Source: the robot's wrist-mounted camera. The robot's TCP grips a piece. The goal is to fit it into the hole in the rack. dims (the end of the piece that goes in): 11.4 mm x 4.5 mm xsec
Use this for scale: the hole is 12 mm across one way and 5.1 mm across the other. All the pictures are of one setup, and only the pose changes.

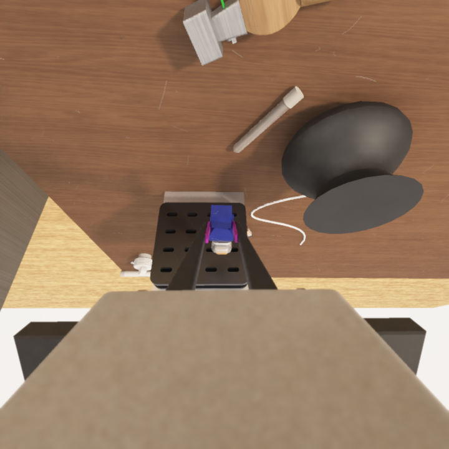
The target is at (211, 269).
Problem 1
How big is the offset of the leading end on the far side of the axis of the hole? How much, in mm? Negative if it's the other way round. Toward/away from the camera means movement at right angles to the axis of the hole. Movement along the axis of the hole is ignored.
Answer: +9
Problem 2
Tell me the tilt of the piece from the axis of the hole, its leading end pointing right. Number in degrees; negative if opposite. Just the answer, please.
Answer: +1
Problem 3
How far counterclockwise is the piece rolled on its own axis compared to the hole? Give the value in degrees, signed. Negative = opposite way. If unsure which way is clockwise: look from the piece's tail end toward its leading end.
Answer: -2
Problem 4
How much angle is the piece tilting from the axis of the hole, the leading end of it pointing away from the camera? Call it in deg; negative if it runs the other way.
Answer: 0
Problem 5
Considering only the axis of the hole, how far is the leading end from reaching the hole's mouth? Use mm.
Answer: Unclear from this far: about 11 to 36 mm. A closer look would help.

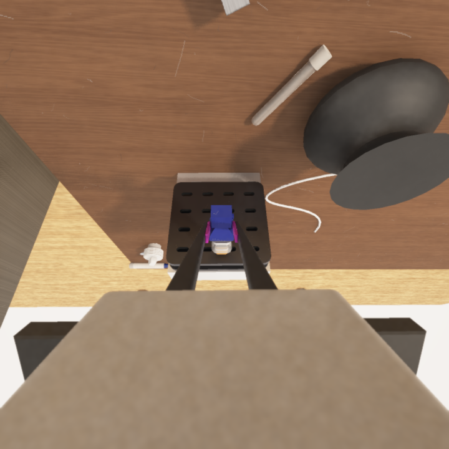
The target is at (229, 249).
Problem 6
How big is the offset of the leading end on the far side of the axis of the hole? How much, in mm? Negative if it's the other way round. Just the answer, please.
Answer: -5
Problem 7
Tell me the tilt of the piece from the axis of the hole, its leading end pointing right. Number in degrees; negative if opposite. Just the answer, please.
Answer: 0
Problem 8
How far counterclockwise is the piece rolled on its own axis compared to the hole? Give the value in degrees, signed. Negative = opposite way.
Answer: 0
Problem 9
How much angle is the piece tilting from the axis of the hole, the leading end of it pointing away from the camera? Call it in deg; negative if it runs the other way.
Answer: 0
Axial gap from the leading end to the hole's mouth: 3 mm
